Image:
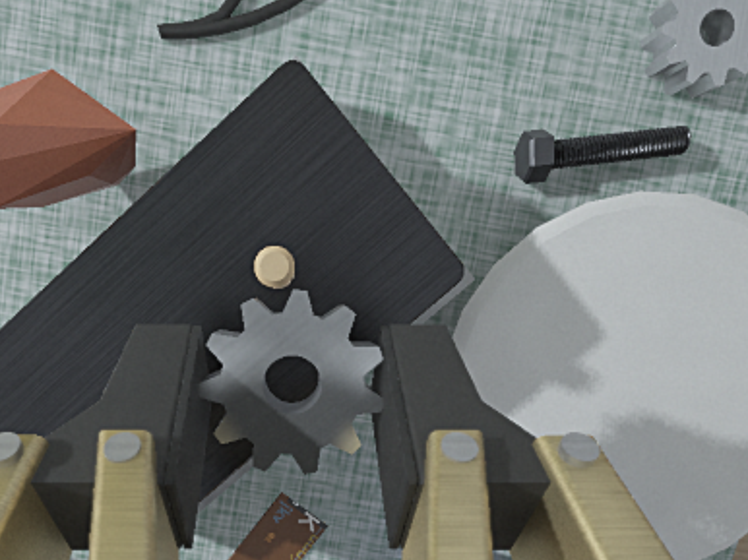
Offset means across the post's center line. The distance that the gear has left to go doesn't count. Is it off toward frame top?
No
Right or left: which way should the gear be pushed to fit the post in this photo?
It should be pushed to the left.
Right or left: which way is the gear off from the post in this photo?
It's off to the right.
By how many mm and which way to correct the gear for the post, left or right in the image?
3 mm left
